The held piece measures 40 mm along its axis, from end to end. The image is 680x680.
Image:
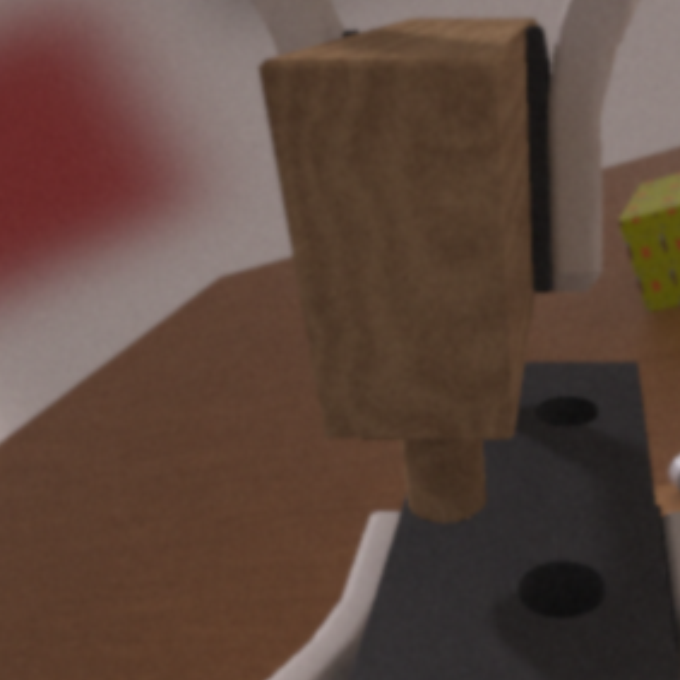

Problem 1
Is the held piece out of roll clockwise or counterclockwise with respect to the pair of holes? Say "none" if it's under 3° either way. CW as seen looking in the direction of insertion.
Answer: none
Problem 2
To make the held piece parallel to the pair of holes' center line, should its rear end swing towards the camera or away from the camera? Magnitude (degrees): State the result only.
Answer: 2° towards
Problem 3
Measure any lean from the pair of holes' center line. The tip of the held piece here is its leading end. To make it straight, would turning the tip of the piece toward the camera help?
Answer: No
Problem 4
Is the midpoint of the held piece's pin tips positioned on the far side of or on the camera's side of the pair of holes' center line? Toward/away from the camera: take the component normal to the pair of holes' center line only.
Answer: Far side
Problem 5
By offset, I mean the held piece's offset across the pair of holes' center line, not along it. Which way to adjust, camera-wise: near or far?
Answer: Near.
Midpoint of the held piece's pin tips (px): (470, 421)
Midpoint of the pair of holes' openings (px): (565, 485)
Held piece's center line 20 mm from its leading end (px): (456, 251)
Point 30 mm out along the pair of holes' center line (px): (562, 224)
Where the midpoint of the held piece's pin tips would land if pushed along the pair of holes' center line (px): (473, 461)
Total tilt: 2°
